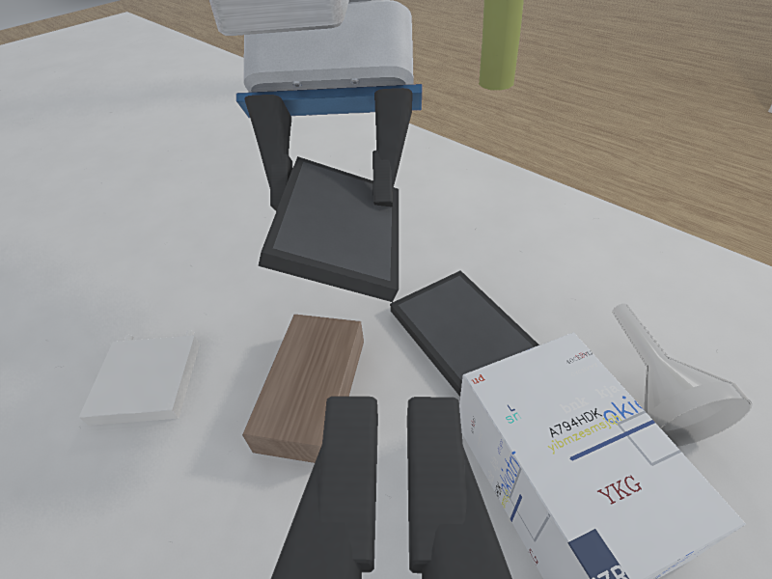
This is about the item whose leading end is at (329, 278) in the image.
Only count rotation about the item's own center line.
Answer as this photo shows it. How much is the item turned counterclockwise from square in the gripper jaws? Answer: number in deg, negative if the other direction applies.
-22
